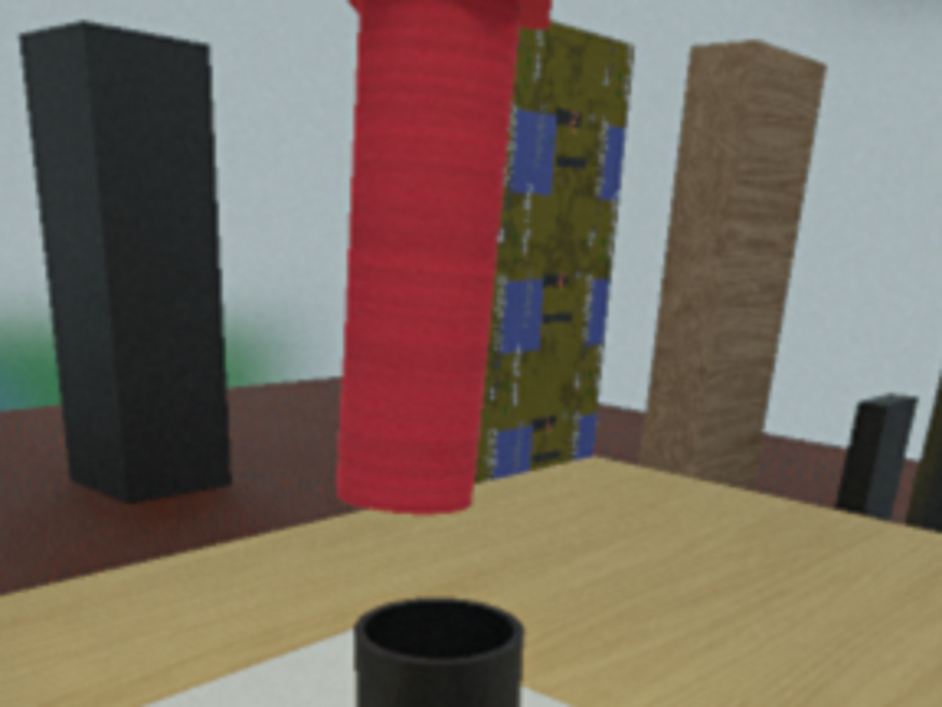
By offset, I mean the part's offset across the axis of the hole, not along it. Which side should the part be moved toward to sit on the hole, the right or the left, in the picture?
right

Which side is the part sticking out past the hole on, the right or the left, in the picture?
left

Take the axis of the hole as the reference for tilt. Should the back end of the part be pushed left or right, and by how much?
Left, 4°

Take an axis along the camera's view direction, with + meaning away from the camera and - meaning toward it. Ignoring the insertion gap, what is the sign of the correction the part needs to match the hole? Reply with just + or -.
-

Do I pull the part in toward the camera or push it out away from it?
Pull it in toward the camera, 15.6 mm.
